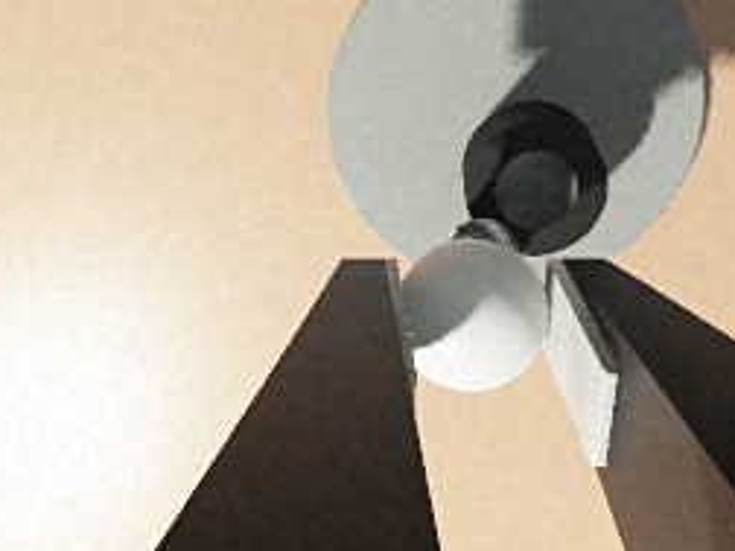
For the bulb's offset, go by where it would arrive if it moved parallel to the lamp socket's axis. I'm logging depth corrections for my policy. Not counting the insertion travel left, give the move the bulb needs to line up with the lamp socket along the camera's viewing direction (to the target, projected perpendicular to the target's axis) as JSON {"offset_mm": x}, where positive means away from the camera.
{"offset_mm": -7.2}

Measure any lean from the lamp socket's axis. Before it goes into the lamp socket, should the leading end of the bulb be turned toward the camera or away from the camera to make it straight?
toward

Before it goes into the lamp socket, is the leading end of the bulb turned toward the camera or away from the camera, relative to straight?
away

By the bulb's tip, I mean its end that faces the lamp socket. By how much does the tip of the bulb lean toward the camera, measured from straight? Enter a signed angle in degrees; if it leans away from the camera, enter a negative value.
-2°

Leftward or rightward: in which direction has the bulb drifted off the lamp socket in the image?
Leftward

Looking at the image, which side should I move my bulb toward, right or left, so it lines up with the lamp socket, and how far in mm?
Right, 10.2 mm

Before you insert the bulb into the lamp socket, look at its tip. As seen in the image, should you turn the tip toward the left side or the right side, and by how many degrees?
The left side, 6 degrees

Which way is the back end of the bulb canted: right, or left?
It's canted left.

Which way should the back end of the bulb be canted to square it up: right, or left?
It should be canted right.
